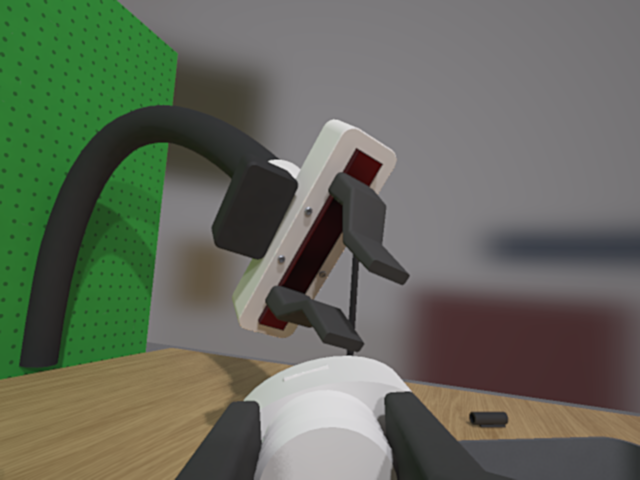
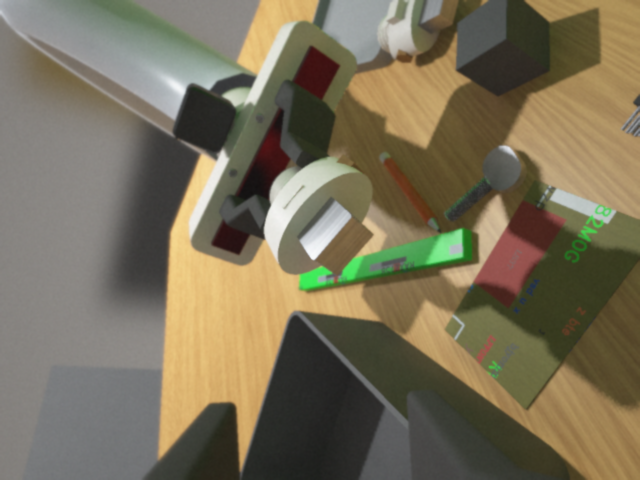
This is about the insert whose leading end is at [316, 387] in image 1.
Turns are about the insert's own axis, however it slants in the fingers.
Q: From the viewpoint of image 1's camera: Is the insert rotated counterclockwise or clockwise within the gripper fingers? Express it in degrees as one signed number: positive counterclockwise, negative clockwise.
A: 13
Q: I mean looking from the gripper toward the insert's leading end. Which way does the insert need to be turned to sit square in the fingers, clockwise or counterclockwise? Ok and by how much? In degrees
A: clockwise, 13 degrees
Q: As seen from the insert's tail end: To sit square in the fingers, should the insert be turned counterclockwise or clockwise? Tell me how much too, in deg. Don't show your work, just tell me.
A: clockwise, 13 degrees
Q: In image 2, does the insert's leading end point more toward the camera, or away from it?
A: toward
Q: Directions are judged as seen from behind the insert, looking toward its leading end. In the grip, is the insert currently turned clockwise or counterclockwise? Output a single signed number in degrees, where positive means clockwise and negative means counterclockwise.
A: -13
